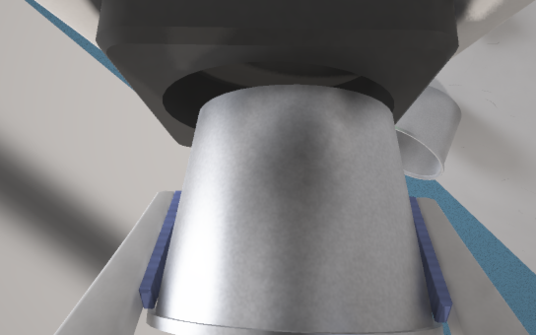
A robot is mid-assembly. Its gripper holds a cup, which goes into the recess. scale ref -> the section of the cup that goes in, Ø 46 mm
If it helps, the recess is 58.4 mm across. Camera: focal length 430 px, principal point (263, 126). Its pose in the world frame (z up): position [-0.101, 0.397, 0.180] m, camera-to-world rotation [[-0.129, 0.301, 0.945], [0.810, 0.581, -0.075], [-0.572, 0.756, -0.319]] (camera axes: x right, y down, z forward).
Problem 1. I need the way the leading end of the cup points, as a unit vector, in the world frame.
[0.00, -0.55, -0.84]

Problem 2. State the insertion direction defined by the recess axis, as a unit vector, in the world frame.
[0.00, -0.55, -0.84]

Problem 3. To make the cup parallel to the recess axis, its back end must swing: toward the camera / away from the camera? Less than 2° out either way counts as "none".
none

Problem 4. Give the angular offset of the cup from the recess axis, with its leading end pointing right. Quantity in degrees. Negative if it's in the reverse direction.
0.1

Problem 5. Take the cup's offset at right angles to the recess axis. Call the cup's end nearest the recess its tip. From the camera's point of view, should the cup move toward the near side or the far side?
Toward the far side.

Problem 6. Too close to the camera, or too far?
Too close.

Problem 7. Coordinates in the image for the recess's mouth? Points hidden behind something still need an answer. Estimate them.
(277, 112)

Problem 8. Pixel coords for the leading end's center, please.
(294, 122)

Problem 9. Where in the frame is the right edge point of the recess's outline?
(391, 114)

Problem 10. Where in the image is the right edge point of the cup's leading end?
(389, 124)

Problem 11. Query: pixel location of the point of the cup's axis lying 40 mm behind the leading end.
(291, 299)

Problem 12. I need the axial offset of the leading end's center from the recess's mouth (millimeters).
5 mm

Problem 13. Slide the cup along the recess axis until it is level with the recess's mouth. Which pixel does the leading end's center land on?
(294, 104)

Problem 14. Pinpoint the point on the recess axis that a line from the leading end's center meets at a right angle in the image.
(276, 129)
